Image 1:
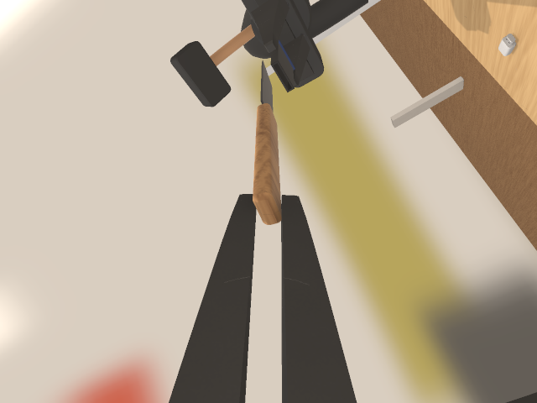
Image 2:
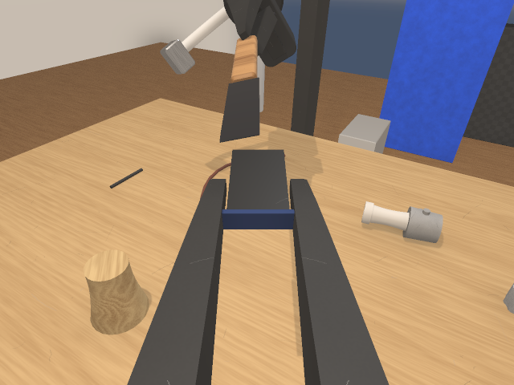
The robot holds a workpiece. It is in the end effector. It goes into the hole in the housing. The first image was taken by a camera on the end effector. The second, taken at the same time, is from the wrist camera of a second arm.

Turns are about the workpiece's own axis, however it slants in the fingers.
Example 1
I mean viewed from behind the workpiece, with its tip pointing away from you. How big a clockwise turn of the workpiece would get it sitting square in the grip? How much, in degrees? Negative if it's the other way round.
20
